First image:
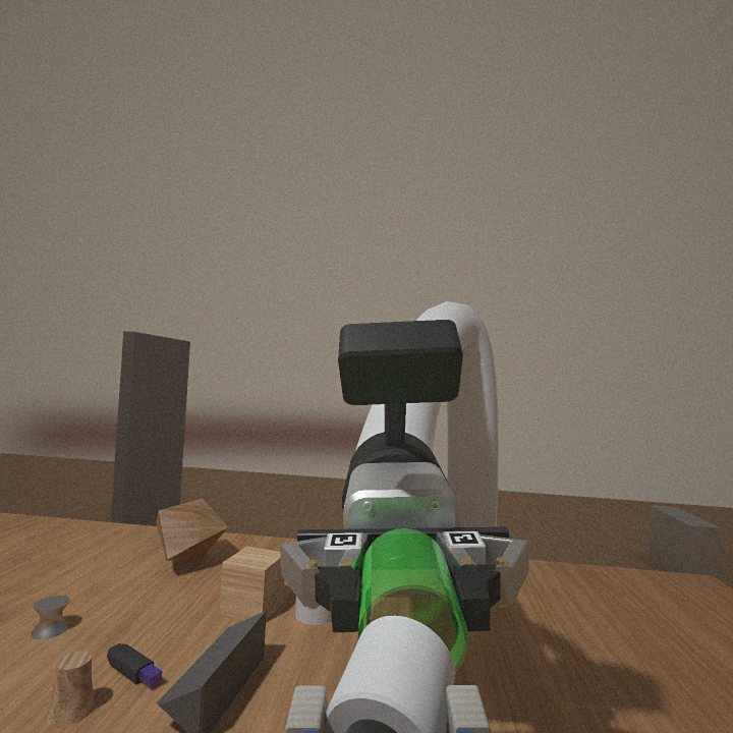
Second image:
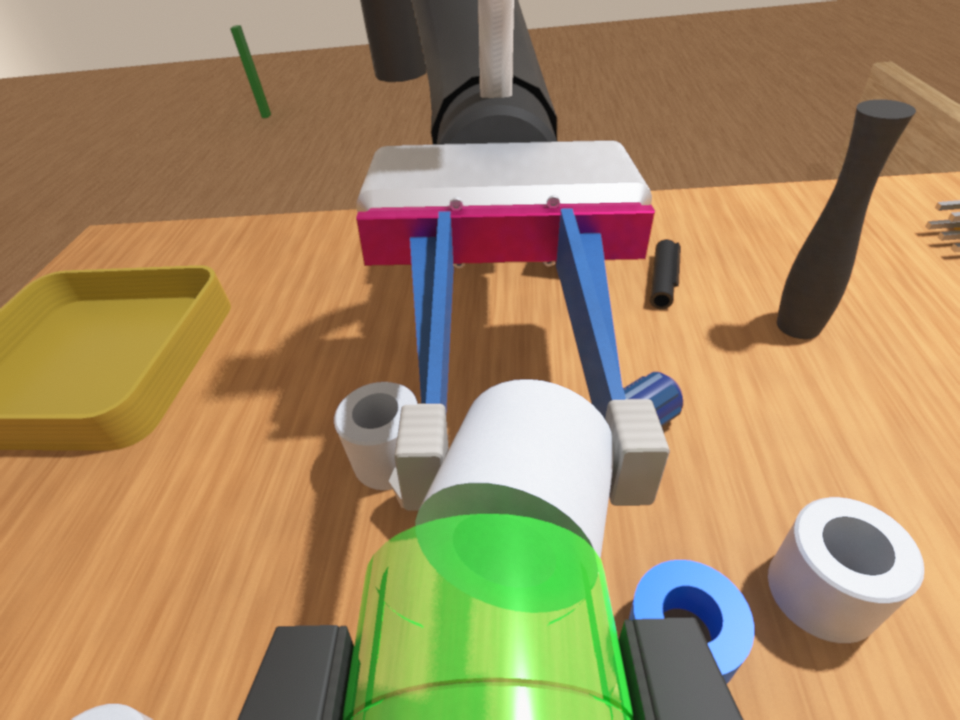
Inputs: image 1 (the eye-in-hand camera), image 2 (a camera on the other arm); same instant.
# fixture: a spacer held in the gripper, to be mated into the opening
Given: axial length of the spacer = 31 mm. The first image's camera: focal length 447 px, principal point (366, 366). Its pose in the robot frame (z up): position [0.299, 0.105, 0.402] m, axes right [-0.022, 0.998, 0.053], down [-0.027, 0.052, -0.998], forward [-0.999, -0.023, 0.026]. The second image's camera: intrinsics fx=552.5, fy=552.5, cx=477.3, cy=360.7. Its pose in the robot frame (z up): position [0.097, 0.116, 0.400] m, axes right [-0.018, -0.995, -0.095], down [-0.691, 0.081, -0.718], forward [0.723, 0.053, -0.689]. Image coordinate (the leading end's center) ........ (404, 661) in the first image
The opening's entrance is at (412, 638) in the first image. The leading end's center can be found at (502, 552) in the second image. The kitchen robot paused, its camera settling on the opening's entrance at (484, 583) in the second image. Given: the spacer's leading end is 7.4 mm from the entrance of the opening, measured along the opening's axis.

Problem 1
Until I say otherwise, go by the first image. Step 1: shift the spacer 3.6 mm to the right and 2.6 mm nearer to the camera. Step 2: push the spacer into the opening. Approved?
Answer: No. Swing the spacer's tail end 18° to the right and 6° nearer to the camera, pivoting on its leading end. Then make that move, and guide it straight in.

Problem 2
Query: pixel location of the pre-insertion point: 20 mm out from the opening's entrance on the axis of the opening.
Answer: (418, 680)

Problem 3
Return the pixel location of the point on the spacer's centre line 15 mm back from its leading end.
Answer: (393, 699)

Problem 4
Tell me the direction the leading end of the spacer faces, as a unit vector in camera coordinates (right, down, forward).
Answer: [0.32, -0.16, 0.93]

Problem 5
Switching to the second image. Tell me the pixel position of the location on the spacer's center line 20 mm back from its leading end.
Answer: (527, 475)

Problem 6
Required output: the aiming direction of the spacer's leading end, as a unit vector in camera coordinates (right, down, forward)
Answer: [-0.29, 0.53, -0.80]

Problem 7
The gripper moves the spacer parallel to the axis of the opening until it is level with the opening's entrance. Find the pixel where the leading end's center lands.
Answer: (505, 592)

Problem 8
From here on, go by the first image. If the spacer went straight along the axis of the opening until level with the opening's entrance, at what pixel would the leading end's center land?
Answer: (403, 646)

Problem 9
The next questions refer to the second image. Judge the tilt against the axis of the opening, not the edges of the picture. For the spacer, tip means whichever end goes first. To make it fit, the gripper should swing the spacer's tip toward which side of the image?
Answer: Right

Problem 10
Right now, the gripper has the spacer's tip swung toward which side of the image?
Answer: Left
